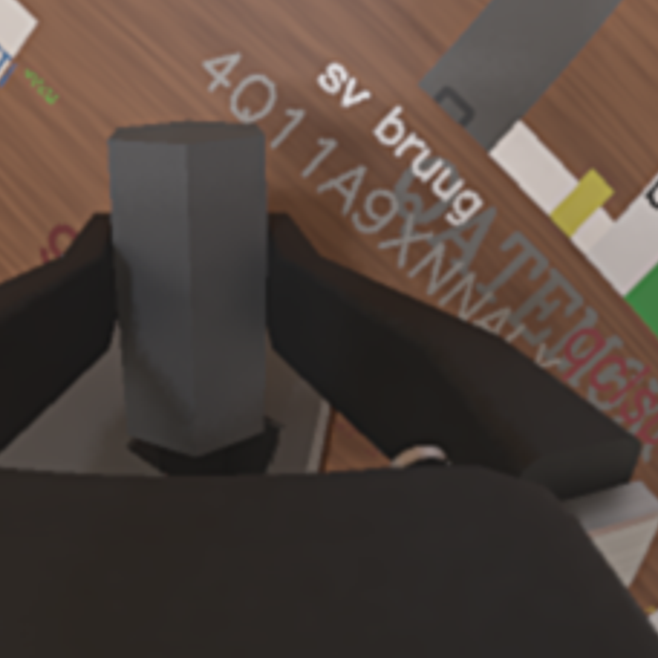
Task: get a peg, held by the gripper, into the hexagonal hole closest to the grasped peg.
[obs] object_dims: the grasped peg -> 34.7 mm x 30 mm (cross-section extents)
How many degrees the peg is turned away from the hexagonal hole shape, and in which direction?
17° counterclockwise
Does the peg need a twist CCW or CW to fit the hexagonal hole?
It needs a 17° twist CW.
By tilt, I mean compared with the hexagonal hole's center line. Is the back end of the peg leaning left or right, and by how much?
Left, 2°
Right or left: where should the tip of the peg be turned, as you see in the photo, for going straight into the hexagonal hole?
left
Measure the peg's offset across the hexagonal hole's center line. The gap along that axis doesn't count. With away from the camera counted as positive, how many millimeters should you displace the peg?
-6.6 mm
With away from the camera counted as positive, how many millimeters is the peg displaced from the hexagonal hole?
6.6 mm
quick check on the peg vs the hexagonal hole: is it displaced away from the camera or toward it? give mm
away from the camera, 6.6 mm
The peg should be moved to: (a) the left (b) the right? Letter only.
b
